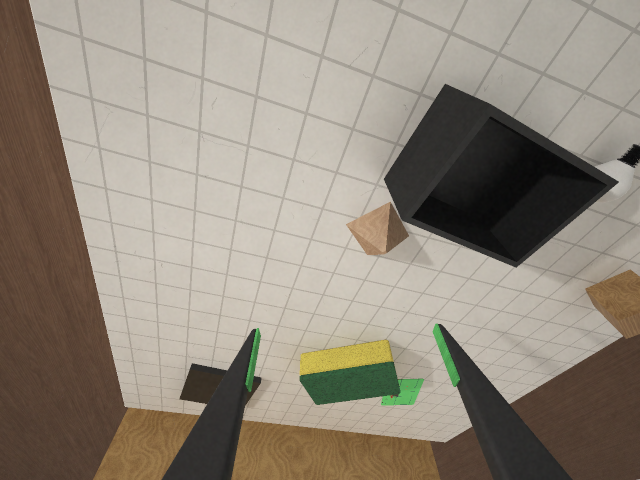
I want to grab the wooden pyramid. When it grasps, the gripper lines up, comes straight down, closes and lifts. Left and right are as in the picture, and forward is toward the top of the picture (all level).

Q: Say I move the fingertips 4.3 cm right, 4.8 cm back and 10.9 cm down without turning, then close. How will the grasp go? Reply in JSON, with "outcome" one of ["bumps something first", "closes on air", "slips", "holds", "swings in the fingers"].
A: {"outcome": "slips"}

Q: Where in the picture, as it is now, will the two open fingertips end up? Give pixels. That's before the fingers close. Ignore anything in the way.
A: [336, 256] and [427, 253]

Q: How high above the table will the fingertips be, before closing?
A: 1.2 cm

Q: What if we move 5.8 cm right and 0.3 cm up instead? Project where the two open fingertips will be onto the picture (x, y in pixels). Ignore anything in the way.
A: [387, 336] and [564, 332]

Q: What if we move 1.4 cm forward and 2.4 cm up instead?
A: [244, 365] and [465, 360]
